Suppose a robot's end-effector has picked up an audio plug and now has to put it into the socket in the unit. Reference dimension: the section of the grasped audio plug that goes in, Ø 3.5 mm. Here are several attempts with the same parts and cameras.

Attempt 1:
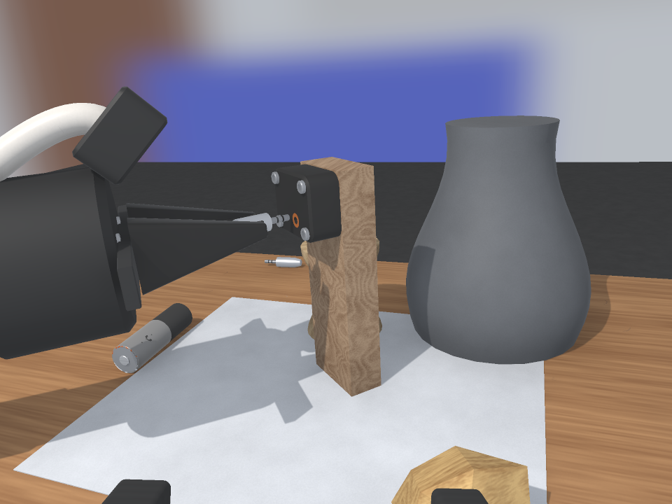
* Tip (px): [288, 217]

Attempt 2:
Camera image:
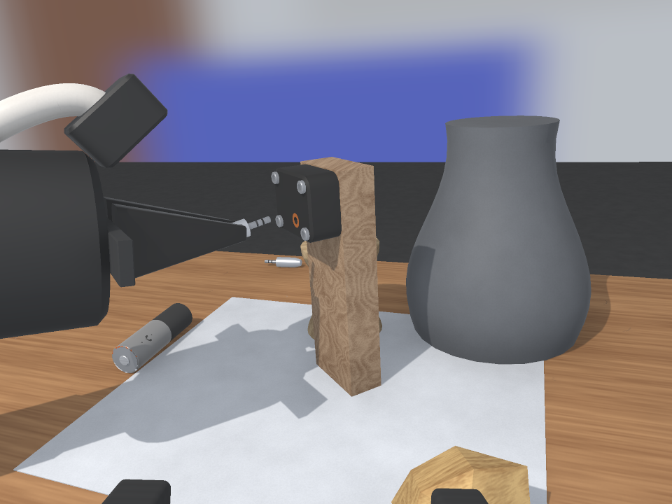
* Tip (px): [270, 218]

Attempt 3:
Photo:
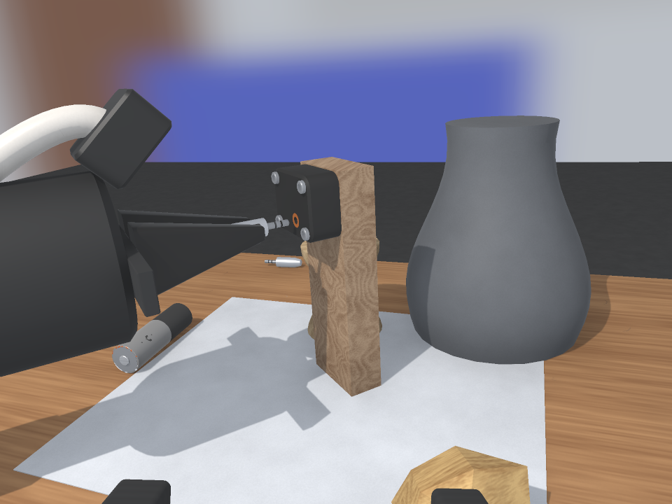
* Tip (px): [288, 222]

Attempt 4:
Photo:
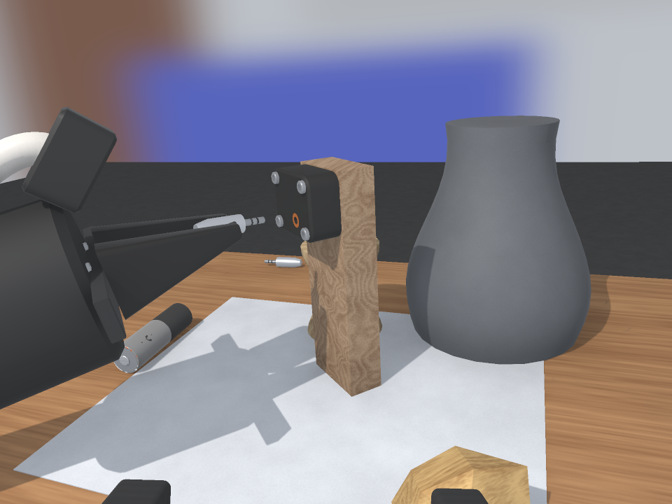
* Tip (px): [264, 219]

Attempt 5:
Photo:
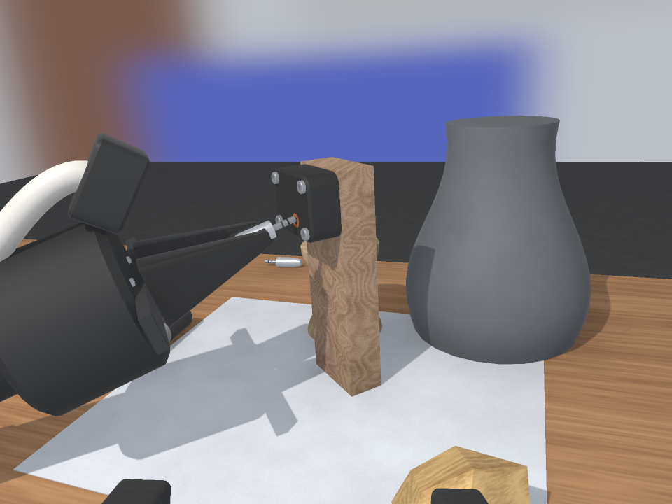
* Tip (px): [295, 218]

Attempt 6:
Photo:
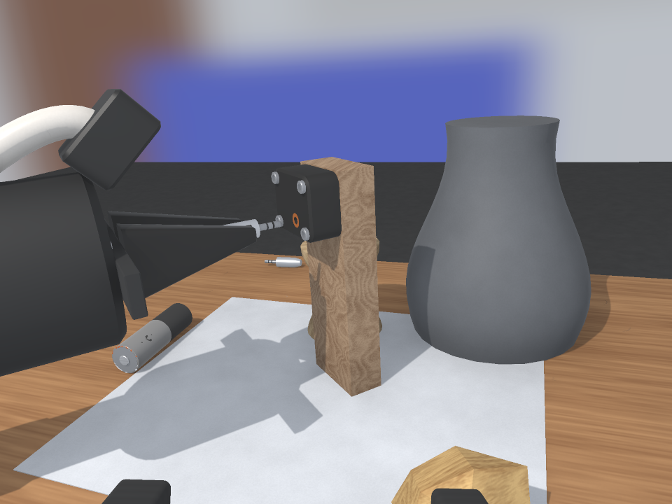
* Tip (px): [280, 223]

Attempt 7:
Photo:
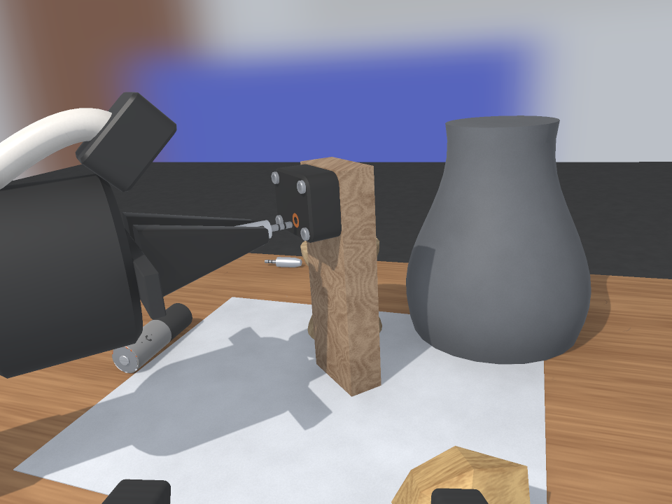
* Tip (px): [291, 224]

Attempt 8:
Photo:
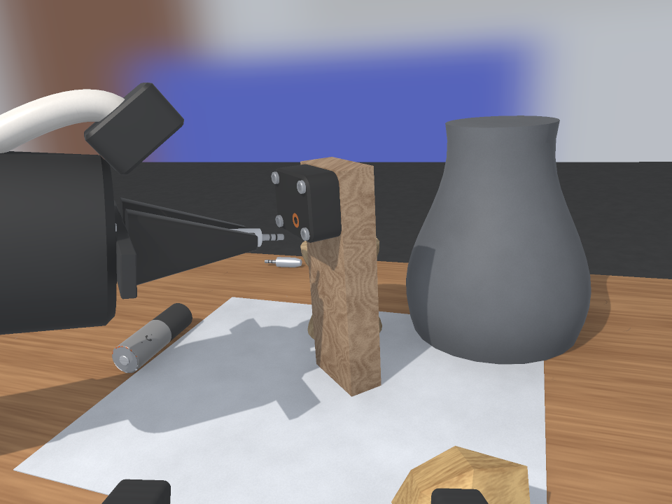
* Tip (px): [283, 237]
